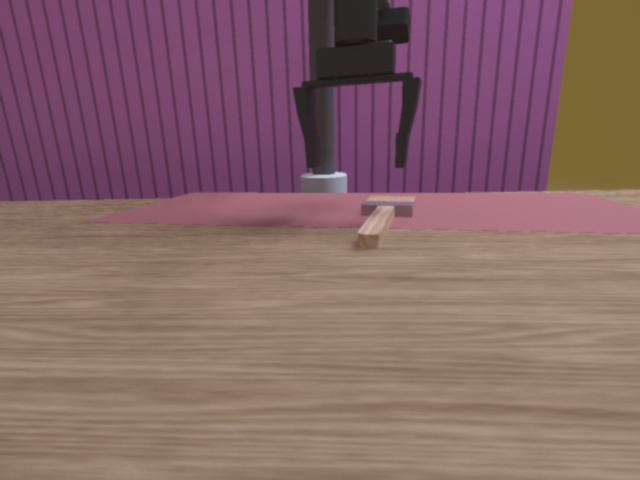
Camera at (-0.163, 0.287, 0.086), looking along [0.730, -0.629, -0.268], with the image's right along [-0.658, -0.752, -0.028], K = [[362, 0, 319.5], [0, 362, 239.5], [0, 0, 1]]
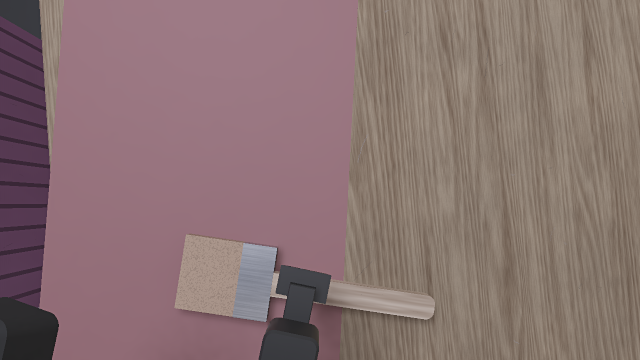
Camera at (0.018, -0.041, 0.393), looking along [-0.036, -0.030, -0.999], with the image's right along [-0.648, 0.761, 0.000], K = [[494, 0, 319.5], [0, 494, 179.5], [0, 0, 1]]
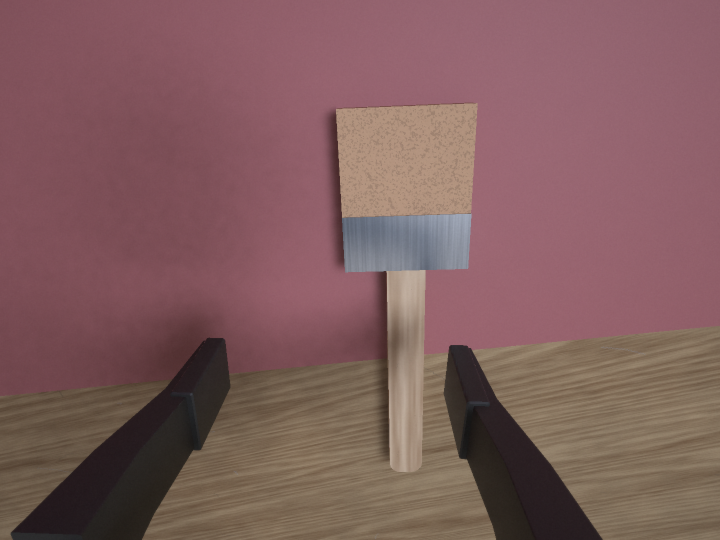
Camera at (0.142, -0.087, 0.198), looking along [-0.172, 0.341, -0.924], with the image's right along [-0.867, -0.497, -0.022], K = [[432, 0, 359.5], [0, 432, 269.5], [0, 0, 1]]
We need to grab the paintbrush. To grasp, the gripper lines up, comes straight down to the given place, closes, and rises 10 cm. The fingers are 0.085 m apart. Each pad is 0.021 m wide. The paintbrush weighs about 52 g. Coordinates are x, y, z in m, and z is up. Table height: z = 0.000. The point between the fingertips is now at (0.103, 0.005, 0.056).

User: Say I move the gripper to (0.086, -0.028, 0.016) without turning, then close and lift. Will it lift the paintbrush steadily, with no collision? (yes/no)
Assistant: no

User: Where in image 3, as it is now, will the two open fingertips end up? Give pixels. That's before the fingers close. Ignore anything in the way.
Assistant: (318, 276) and (505, 281)

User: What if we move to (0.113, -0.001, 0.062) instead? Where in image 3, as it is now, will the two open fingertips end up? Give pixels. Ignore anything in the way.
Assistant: (205, 348) and (434, 355)

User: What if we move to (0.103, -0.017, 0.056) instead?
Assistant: (251, 320) and (479, 327)

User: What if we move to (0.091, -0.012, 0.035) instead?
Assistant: (285, 318) and (484, 323)
